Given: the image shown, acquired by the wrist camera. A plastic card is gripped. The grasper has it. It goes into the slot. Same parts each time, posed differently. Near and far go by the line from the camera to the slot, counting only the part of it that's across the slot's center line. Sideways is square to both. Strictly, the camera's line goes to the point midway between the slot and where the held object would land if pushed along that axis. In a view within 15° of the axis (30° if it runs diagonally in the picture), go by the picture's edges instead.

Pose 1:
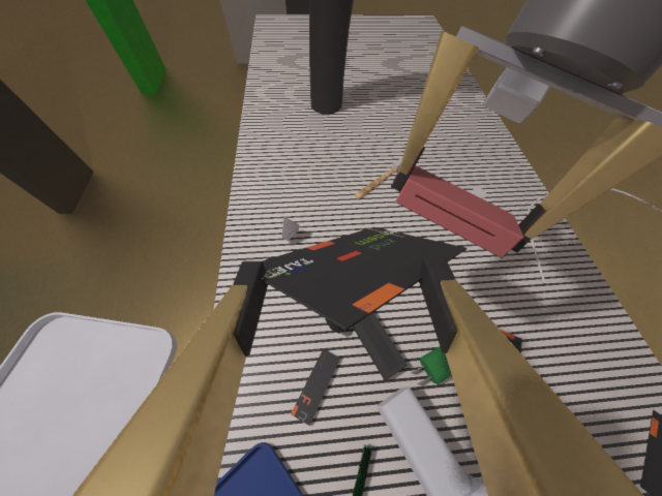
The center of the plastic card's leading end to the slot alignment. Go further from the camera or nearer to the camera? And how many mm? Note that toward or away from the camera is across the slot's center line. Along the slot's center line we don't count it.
Further, 2.0 mm
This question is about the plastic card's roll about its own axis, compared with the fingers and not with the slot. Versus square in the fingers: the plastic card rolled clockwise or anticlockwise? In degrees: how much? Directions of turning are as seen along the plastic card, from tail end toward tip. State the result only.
Clockwise, 3°
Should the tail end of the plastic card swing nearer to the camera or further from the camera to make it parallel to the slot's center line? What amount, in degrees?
Further, 11°
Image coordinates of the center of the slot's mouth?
(454, 216)
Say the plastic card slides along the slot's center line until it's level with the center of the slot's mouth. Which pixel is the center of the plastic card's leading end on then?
(422, 210)
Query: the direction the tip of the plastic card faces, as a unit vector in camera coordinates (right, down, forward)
[0.70, -0.24, 0.67]
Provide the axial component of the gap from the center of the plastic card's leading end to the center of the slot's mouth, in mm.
37.8 mm

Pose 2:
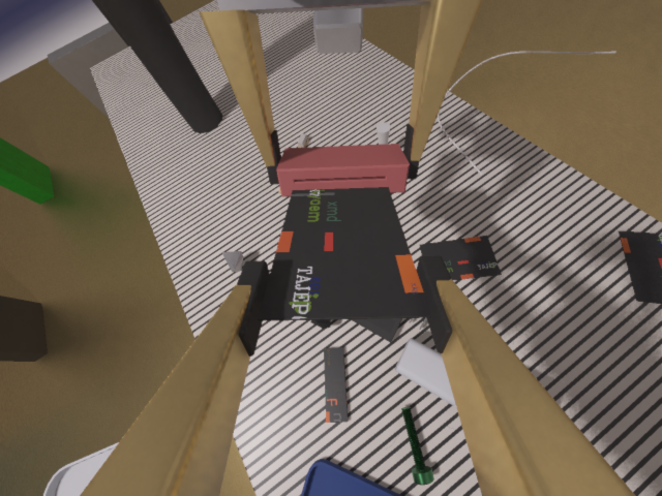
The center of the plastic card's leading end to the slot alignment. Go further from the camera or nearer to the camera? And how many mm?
0.0 mm
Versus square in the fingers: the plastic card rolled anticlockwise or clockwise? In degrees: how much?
0°
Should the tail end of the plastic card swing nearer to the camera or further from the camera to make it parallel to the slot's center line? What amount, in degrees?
0°
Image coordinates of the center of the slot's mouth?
(339, 179)
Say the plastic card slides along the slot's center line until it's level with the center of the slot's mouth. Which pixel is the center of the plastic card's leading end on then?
(339, 179)
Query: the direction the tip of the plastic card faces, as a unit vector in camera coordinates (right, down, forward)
[0.01, -0.65, 0.76]
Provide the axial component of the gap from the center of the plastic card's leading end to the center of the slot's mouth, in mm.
11.9 mm

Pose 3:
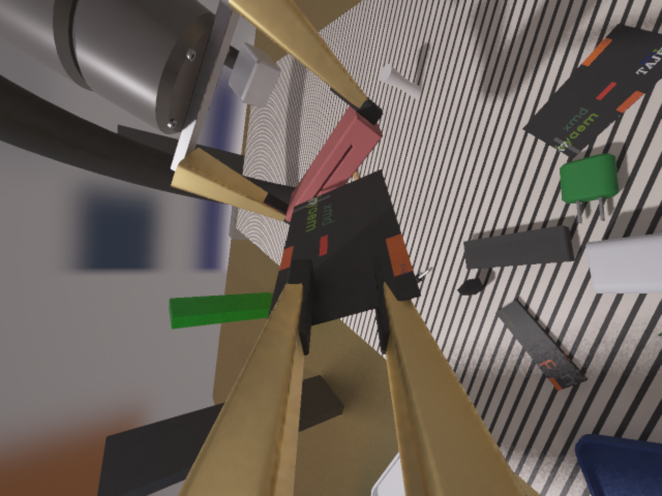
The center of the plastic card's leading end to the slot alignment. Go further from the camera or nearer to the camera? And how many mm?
Further, 2.4 mm
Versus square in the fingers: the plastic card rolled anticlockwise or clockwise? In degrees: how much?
Anticlockwise, 23°
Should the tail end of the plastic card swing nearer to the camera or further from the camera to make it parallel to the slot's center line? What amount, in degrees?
0°
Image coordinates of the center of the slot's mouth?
(325, 183)
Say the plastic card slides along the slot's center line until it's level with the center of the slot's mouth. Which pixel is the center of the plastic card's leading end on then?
(335, 180)
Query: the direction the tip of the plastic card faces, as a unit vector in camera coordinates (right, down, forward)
[0.01, -0.65, 0.76]
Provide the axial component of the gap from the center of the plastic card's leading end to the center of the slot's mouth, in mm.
10.8 mm

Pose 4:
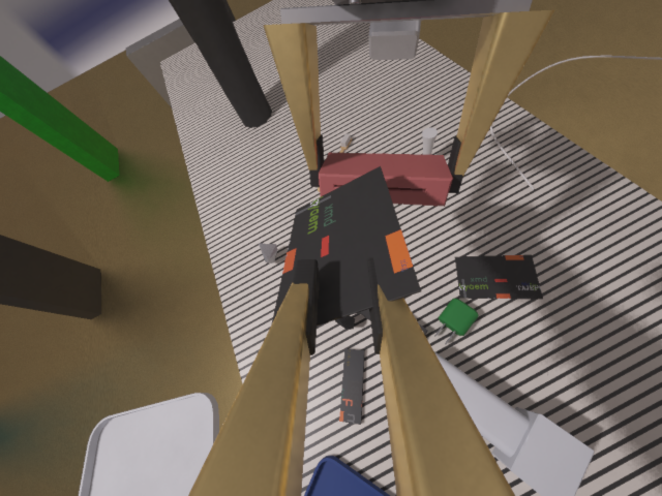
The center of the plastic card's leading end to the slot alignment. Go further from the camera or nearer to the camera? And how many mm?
Further, 1.7 mm
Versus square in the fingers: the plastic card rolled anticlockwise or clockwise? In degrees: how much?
Anticlockwise, 27°
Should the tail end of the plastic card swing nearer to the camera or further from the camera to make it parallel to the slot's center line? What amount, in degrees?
Further, 2°
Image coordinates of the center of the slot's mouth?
(379, 188)
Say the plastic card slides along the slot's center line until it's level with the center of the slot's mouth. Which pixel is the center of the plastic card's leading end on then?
(339, 178)
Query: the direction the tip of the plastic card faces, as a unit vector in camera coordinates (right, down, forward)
[0.01, -0.65, 0.76]
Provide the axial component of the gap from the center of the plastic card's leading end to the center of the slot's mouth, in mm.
13.6 mm

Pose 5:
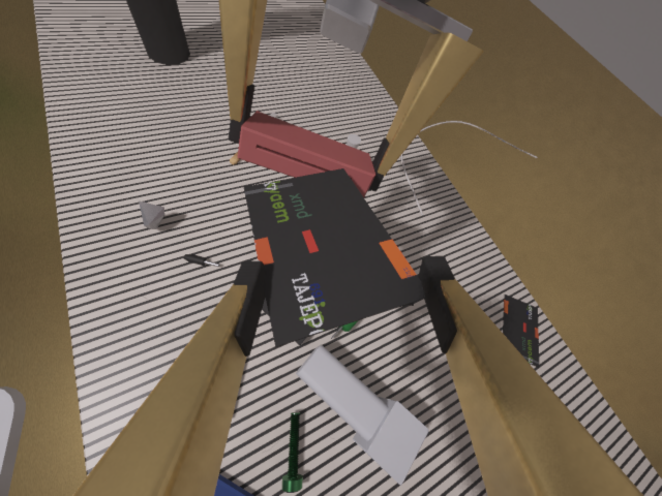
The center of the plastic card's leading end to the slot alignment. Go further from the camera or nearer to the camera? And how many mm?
Nearer, 3.1 mm
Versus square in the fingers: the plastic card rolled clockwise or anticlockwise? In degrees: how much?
Clockwise, 3°
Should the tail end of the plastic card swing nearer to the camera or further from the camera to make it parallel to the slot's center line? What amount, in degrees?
Nearer, 3°
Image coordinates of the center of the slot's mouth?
(305, 163)
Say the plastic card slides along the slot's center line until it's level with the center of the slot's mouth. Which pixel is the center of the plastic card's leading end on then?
(298, 167)
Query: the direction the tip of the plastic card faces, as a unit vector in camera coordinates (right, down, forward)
[-0.33, -0.71, 0.62]
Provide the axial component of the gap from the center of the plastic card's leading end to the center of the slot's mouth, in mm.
14.1 mm

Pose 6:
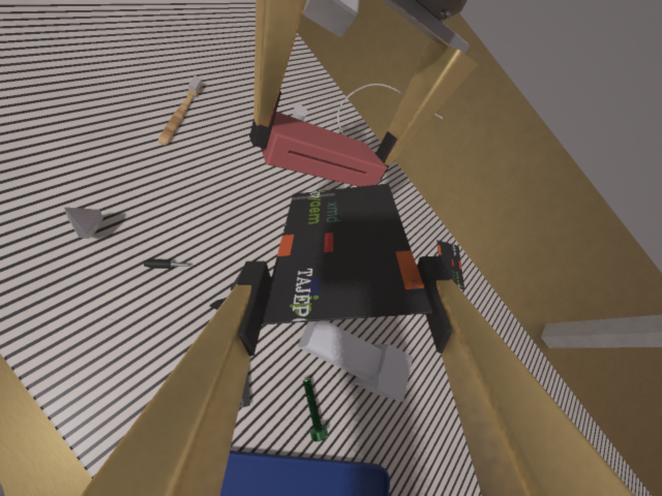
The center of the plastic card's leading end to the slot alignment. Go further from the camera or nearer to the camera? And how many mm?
Nearer, 2.6 mm
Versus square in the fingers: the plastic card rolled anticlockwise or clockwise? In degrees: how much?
Anticlockwise, 5°
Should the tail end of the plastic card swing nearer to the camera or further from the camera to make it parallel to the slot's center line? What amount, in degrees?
Further, 18°
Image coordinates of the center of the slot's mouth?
(331, 164)
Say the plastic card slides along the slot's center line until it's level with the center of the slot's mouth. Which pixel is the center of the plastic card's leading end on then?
(328, 170)
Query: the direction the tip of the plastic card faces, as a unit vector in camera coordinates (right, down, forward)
[0.01, -0.65, 0.76]
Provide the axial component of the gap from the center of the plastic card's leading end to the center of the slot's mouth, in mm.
19.7 mm
